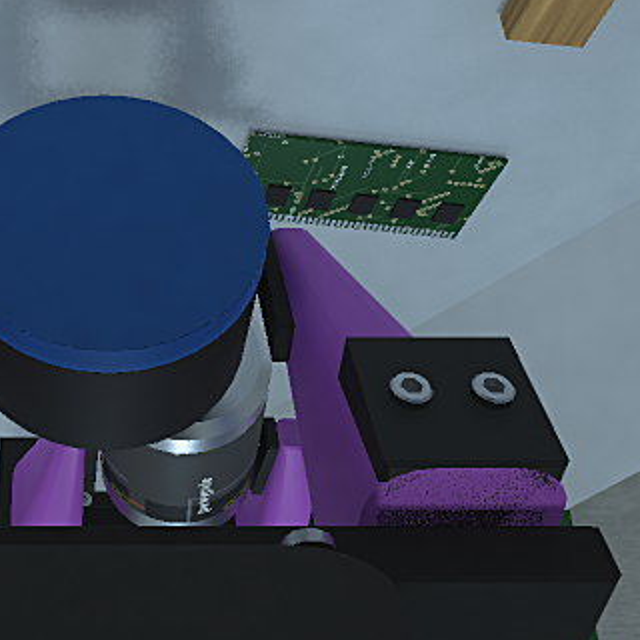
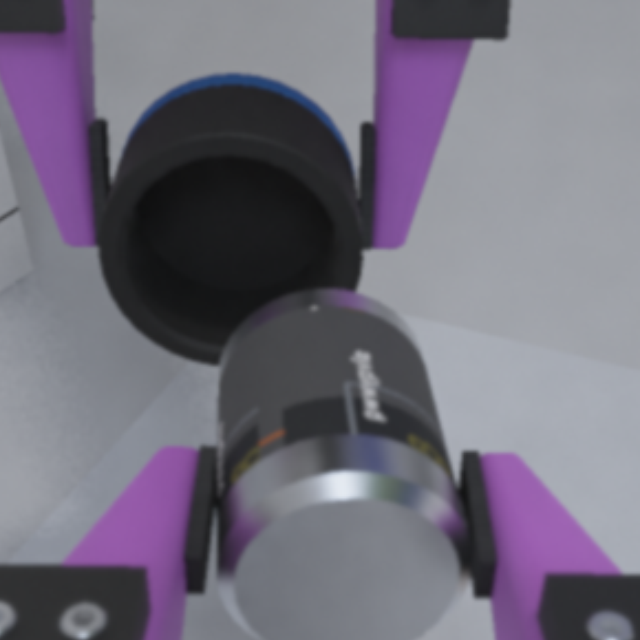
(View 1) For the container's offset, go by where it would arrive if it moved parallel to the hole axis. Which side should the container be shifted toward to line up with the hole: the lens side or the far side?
the lens side
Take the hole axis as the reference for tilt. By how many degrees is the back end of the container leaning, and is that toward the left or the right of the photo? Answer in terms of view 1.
2.6°, toward the right.
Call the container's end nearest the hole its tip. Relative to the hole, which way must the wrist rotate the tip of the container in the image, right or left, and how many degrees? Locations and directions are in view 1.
Right, 2.6 degrees
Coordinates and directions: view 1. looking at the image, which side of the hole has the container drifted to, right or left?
right
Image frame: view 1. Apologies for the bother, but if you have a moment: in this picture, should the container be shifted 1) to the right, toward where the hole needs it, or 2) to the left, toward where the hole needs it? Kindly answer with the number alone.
2
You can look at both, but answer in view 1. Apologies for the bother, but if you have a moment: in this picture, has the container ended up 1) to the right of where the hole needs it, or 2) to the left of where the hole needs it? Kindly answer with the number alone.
1
